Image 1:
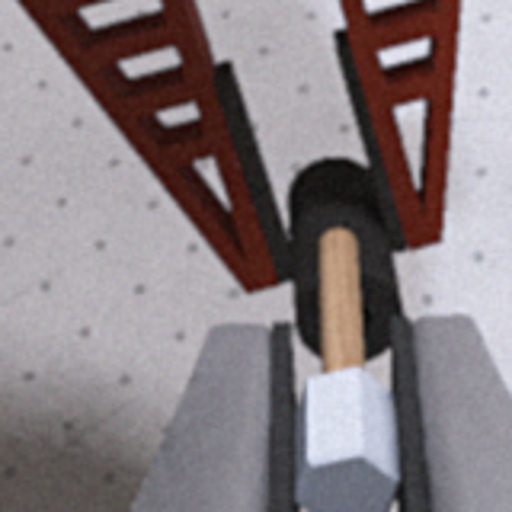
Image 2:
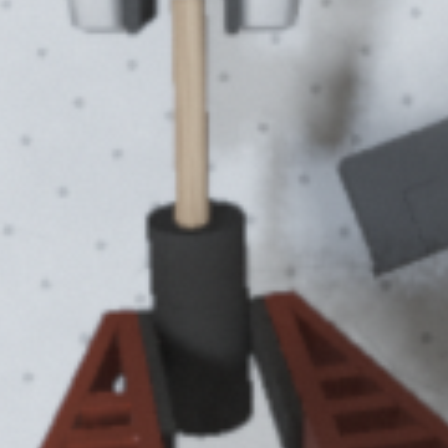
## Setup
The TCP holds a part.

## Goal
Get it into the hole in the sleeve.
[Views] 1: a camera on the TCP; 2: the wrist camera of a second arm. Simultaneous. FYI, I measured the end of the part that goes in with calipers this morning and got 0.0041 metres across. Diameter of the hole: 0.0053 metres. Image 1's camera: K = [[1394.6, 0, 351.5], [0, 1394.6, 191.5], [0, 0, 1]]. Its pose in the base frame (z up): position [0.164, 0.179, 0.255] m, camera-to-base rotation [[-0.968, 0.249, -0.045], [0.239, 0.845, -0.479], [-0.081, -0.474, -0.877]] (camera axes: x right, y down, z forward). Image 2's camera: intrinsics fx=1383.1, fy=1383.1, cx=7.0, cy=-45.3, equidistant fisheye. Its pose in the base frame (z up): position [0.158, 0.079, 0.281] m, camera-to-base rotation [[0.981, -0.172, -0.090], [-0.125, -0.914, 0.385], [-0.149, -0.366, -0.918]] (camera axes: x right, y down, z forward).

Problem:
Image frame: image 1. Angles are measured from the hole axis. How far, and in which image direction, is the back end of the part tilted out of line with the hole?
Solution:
2.6° to the left
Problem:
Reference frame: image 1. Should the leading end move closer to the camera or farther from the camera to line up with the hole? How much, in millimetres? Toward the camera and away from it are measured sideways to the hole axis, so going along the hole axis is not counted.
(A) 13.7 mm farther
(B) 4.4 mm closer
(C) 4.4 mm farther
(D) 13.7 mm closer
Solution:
A
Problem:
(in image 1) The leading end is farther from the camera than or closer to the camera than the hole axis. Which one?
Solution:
closer
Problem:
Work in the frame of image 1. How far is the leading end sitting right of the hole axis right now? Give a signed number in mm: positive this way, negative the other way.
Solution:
-0.3
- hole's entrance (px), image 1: (349, 320)
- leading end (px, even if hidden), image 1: (337, 242)
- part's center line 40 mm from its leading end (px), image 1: (347, 490)
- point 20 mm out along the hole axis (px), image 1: (363, 427)
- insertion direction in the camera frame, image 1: [-0.07, -0.49, 0.87]
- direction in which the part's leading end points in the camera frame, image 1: [-0.03, -0.50, 0.86]
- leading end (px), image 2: (192, 222)
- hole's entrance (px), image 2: (195, 216)
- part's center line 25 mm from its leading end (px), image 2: (188, 17)
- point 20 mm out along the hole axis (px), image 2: (185, 67)
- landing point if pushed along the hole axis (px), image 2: (194, 256)
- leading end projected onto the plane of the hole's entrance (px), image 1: (335, 221)
